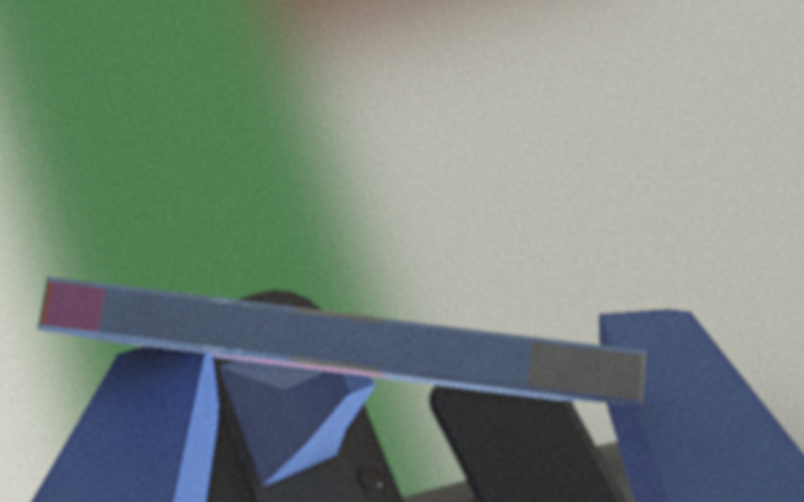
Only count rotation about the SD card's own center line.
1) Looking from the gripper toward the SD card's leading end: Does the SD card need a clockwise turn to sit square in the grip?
No

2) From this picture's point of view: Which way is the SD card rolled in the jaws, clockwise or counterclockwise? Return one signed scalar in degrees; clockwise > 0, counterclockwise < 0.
11

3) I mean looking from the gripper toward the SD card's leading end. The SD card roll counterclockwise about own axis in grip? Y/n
No
